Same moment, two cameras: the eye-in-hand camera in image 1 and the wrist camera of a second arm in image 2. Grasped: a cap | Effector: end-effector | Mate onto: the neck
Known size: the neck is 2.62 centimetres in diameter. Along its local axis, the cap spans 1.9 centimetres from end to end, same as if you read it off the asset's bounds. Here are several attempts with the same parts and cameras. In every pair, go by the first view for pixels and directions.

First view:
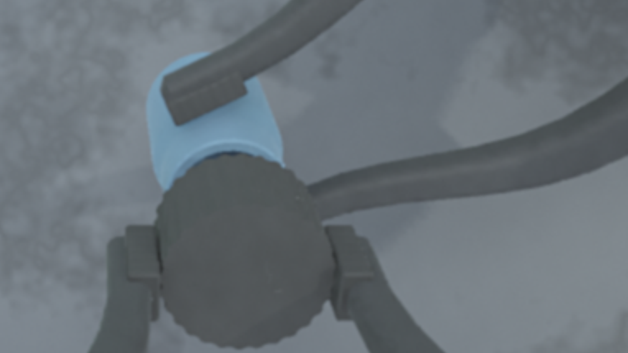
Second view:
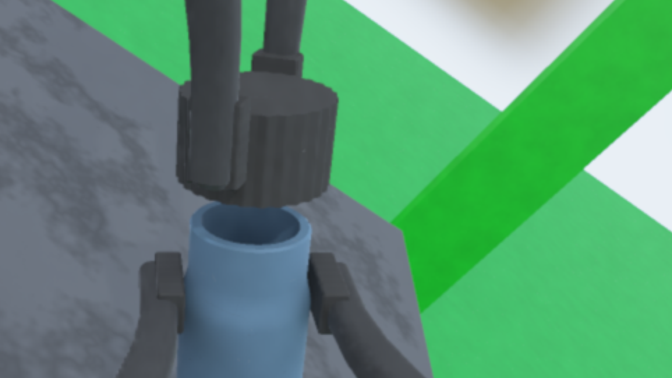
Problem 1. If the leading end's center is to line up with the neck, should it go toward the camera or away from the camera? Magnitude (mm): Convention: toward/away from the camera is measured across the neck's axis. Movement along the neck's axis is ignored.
toward, 0.4 mm
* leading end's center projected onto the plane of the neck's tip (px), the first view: (227, 198)
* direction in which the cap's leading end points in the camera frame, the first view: [-0.03, -0.46, 0.89]

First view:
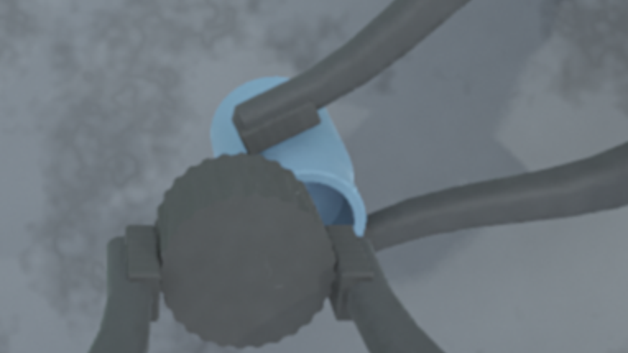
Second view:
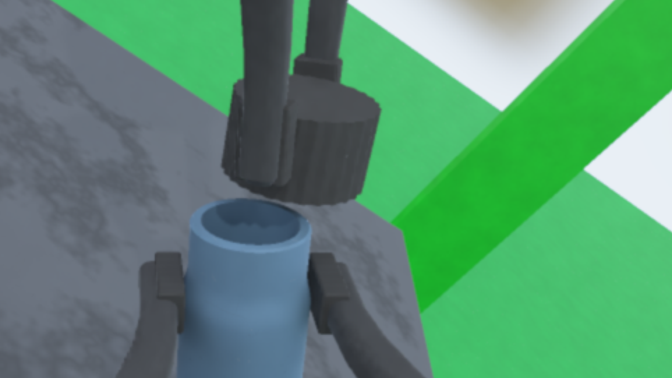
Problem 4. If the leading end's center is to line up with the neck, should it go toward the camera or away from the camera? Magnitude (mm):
away, 8.7 mm
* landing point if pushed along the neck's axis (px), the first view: (231, 209)
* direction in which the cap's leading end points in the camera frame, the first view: [-0.02, -0.39, 0.92]

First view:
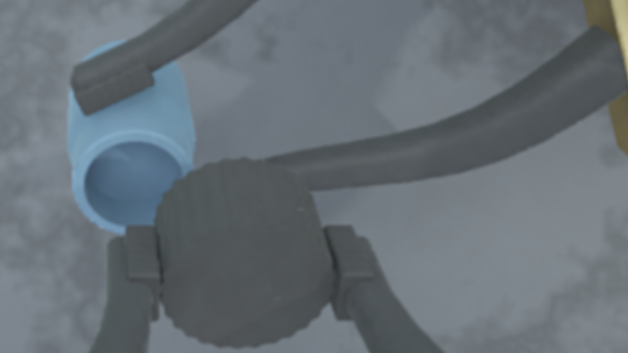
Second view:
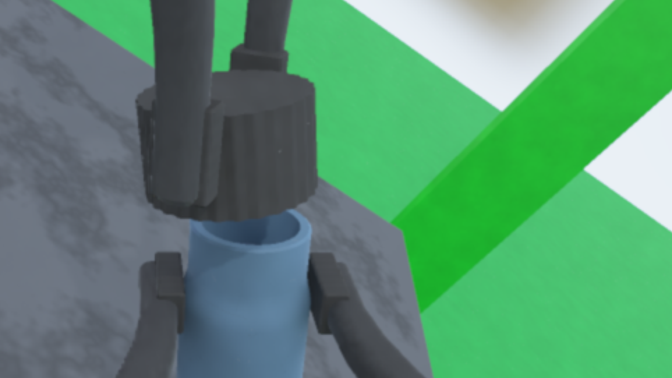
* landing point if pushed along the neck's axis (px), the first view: (225, 180)
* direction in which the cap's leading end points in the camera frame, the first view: [-0.04, -0.59, 0.81]

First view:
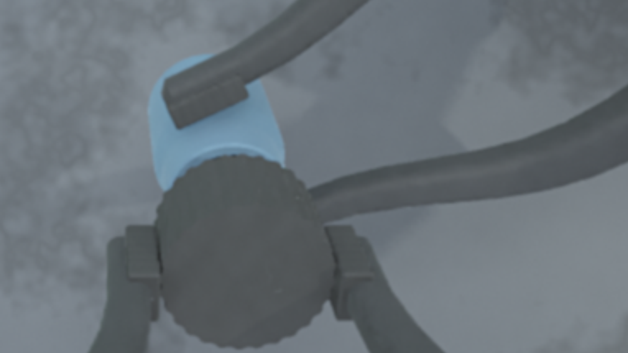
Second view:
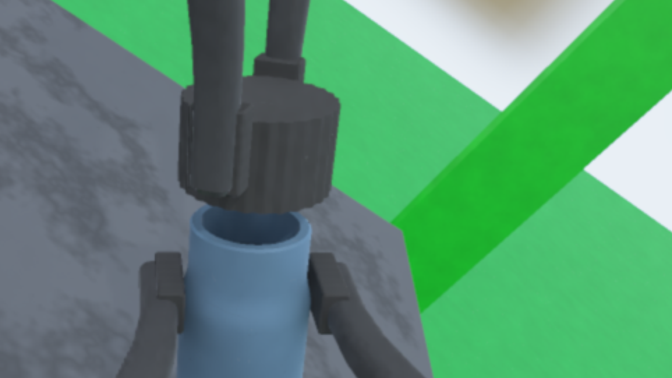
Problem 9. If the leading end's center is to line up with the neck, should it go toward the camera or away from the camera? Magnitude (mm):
0.0 mm
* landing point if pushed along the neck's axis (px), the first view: (228, 200)
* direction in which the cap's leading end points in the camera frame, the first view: [-0.03, -0.46, 0.89]
